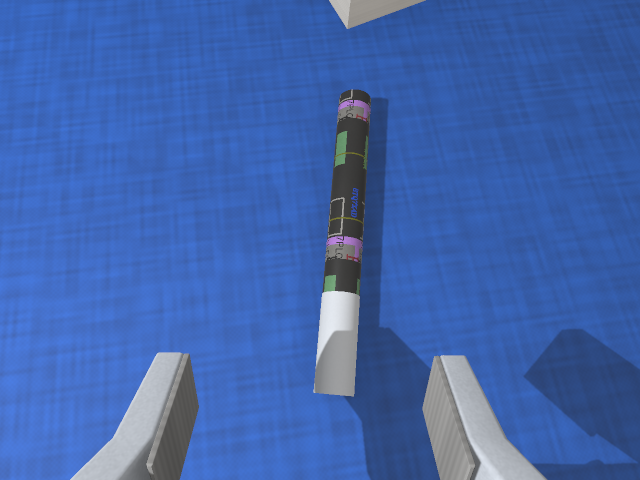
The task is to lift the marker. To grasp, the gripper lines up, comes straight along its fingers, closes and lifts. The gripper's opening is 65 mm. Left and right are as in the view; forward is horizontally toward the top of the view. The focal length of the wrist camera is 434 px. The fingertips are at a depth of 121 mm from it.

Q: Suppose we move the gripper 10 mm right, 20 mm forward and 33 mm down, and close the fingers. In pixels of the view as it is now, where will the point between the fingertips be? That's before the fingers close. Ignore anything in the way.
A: (339, 325)

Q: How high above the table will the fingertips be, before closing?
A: 30 mm

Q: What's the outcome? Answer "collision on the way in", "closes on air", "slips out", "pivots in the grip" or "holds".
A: closes on air

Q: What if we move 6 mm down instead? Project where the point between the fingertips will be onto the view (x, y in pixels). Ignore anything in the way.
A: (312, 382)
